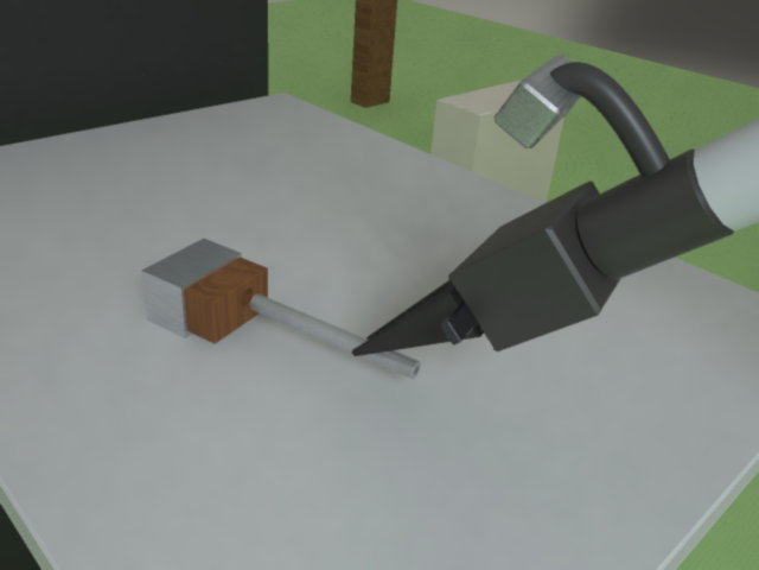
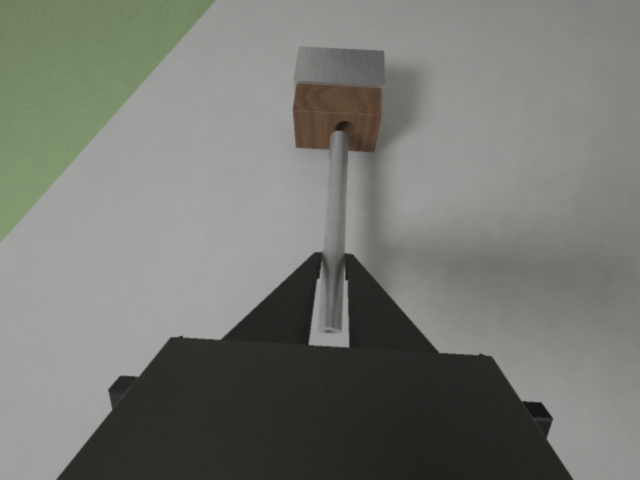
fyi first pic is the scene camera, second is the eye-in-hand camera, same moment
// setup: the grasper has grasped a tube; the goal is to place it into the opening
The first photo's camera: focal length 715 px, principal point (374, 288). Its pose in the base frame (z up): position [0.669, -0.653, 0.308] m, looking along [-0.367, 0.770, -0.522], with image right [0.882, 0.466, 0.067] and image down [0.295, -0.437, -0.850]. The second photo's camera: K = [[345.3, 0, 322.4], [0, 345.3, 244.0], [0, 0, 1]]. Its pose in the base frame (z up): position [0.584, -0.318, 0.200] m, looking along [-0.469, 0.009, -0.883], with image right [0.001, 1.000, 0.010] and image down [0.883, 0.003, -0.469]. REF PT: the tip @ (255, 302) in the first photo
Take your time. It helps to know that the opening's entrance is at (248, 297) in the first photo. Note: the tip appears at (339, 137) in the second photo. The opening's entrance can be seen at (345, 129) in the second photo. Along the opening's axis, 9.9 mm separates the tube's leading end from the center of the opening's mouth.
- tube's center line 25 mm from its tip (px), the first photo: (283, 313)
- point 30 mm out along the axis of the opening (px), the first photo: (281, 311)
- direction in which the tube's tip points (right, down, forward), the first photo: [-0.85, -0.32, 0.41]
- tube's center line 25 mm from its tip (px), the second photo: (337, 166)
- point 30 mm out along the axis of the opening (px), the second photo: (343, 163)
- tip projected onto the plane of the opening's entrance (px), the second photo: (340, 127)
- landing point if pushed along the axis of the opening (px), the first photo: (244, 297)
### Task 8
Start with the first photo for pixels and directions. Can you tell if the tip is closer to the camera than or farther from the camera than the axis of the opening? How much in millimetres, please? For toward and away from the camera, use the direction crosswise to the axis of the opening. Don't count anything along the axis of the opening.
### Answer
3.9 mm closer
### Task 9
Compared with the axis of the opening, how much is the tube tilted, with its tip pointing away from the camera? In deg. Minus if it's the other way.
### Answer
-1
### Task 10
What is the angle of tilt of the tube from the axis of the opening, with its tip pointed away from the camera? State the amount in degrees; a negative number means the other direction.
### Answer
-1
